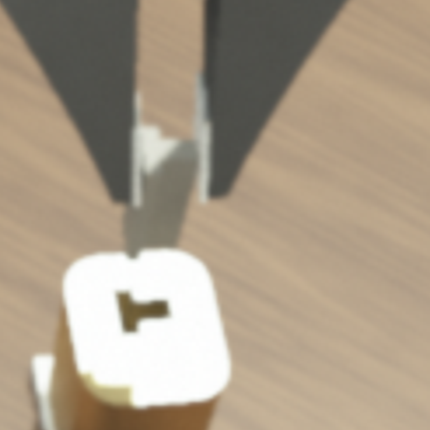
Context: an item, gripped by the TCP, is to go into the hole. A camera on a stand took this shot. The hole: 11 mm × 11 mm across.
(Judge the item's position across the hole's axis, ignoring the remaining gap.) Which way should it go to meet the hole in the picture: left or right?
Right
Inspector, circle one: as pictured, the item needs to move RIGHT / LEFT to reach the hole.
Right
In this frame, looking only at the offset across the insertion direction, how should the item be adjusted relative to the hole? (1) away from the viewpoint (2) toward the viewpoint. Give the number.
1
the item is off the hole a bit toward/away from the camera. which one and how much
toward, 1.9 mm
